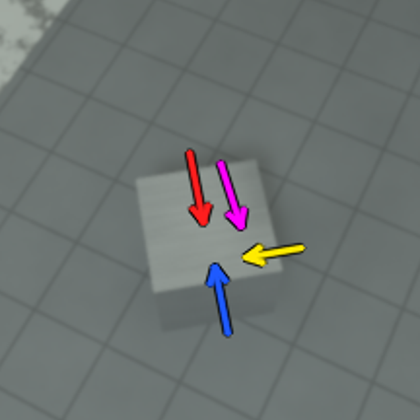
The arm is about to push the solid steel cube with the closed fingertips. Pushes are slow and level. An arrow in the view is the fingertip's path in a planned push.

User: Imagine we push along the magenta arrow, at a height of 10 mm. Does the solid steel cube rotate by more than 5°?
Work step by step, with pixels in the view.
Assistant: The push goes from (220, 163) to (241, 226).
In the view, it goes mostly down.
The center of mass is at (207, 248). Projected to the push's height, it's at (208, 262).
The push's line passes right of the center of mass.
Pushing down, right of the center of mass, turns it clockwise.
Answer: Yes.
